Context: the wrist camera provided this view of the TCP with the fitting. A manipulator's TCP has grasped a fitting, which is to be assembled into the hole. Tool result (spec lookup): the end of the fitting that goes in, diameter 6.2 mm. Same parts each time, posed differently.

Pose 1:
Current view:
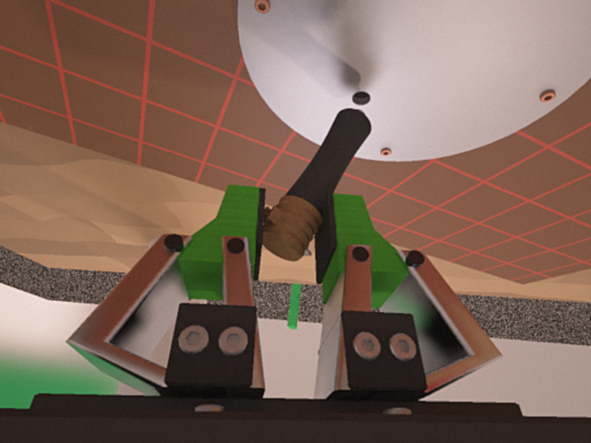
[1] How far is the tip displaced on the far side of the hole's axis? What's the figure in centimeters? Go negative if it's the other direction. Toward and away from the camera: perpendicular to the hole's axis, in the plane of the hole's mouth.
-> 0.10

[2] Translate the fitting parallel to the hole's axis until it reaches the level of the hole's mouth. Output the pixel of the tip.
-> x=359, y=100

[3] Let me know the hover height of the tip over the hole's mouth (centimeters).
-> 0.78 cm

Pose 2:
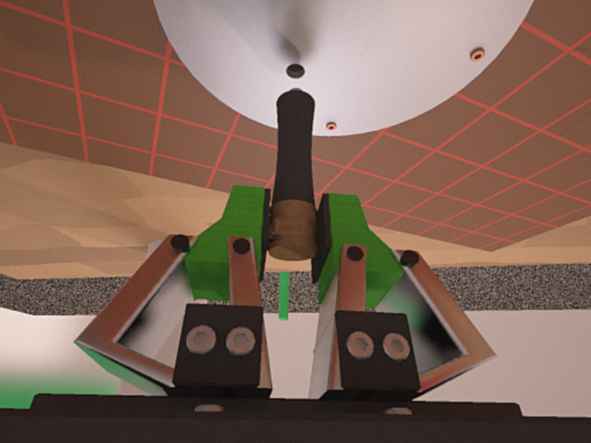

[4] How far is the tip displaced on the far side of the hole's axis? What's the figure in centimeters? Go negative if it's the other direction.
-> 0.20

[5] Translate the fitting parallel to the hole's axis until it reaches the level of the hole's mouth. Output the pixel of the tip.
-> x=296, y=75

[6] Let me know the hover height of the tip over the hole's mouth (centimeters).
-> 0.94 cm

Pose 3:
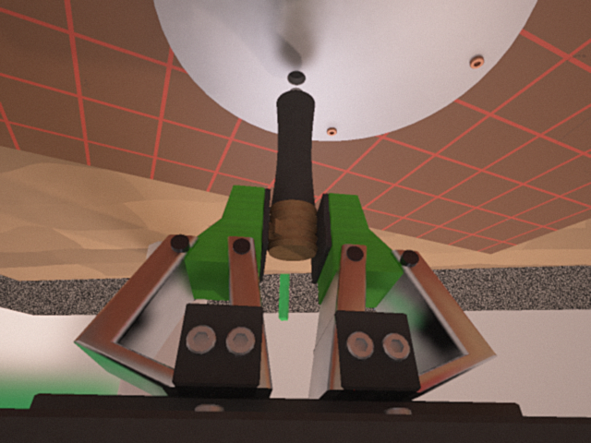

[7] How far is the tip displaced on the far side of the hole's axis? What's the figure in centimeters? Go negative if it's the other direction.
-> 0.00

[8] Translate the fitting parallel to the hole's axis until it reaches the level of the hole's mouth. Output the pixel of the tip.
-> x=296, y=78

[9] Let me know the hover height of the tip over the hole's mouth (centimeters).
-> 0.79 cm

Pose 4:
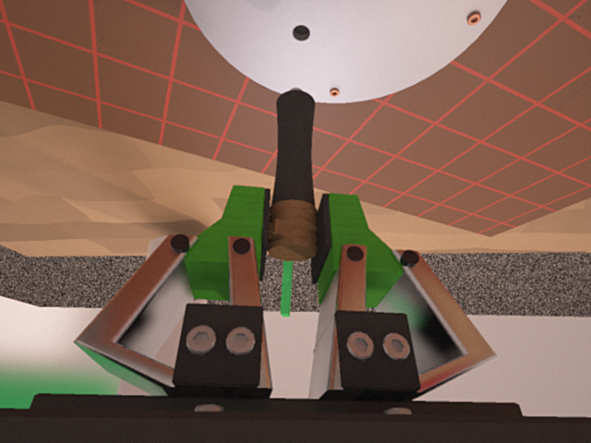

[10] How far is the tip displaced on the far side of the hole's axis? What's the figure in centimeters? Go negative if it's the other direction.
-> 0.31

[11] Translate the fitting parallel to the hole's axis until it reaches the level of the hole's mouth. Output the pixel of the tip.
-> x=299, y=39

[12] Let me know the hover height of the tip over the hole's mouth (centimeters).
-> 3.01 cm

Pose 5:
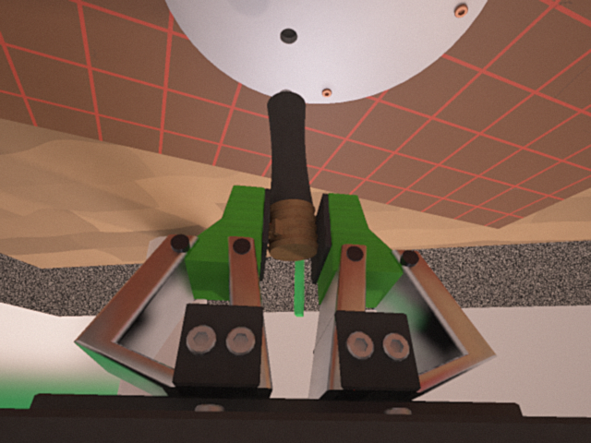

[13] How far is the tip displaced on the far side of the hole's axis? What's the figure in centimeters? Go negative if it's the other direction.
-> 0.30

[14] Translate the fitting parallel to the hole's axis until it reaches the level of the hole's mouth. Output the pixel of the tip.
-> x=288, y=42

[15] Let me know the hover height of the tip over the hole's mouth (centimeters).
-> 2.93 cm

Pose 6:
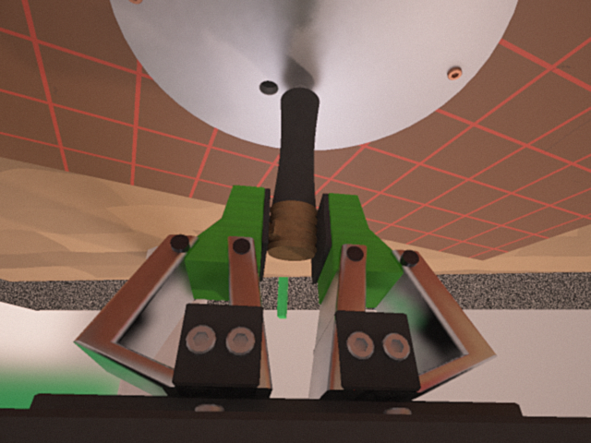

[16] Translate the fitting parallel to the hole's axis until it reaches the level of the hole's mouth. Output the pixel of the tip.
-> x=300, y=89

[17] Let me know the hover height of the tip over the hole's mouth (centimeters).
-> 0.02 cm

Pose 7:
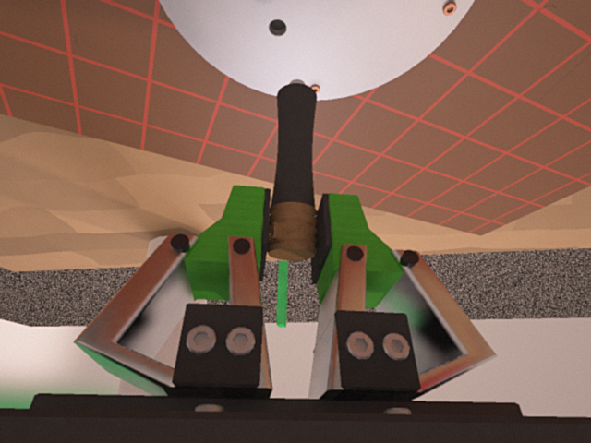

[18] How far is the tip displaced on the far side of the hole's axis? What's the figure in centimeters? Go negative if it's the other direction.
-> 0.10

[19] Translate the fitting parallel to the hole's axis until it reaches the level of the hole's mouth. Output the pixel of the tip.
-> x=298, y=31

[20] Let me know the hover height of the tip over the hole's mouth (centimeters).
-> 3.06 cm
